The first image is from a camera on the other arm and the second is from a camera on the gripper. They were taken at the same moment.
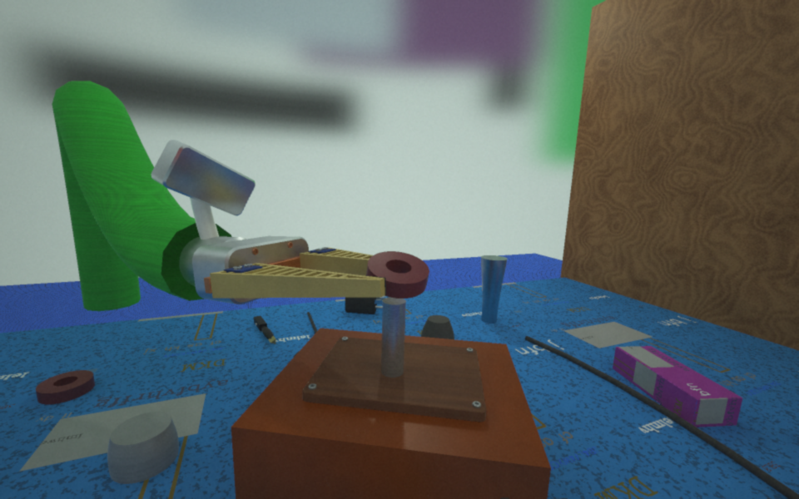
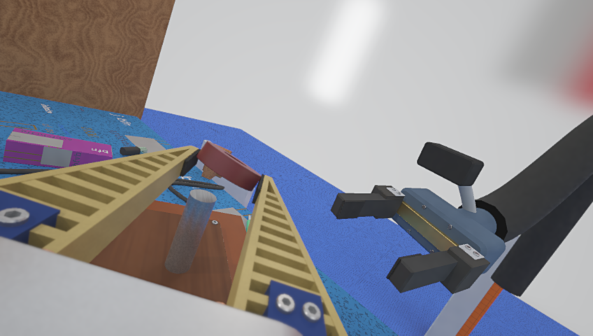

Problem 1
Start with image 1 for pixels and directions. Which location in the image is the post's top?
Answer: (394, 300)

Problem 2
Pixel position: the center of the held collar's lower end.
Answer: (396, 280)

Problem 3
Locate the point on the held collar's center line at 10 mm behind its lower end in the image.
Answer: (398, 267)

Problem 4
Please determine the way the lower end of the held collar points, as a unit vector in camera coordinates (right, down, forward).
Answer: [-0.14, 0.88, 0.46]

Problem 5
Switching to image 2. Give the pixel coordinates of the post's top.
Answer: (203, 195)

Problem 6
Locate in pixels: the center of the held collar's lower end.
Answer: (225, 173)

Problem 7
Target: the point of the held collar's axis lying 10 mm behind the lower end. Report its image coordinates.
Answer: (234, 160)

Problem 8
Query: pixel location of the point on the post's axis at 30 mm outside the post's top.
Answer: (220, 150)

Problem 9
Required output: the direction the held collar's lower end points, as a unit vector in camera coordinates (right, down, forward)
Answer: [-0.56, 0.83, -0.05]

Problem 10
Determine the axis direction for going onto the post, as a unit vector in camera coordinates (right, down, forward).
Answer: [-0.40, 0.89, 0.22]

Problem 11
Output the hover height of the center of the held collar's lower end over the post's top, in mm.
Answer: 16.1 mm

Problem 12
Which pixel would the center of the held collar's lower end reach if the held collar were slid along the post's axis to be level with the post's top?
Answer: (216, 196)

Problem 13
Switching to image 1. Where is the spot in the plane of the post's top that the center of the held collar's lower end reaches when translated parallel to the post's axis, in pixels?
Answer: (395, 305)

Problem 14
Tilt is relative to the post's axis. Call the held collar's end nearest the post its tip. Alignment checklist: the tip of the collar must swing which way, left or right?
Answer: right

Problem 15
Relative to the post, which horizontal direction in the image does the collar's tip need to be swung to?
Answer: Right

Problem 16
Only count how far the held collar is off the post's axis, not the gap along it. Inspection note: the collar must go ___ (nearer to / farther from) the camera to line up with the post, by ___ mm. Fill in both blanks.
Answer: Farther from, 8.1 mm

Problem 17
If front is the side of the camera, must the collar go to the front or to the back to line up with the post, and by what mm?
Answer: To the back, 8.1 mm.

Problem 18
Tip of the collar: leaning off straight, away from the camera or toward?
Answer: Away

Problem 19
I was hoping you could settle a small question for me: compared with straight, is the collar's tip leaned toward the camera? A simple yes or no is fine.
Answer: No
